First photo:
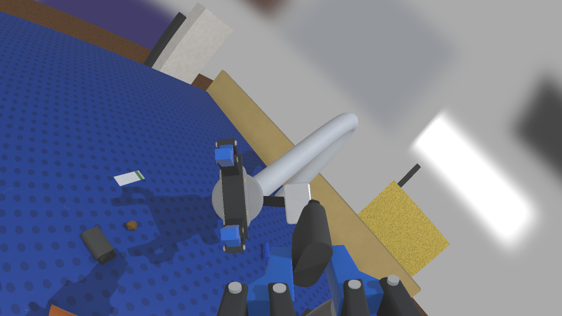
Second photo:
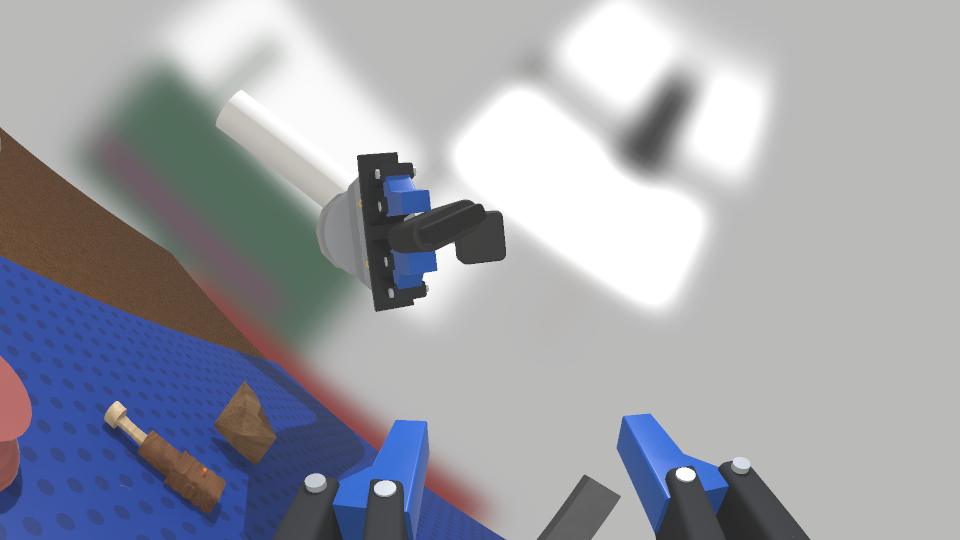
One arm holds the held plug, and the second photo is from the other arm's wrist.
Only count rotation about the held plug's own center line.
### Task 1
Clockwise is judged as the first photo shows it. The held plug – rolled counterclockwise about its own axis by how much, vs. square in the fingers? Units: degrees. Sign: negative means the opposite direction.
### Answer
-17

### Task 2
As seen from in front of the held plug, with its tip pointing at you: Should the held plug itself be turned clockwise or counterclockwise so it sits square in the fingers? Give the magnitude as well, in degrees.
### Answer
17 degrees clockwise
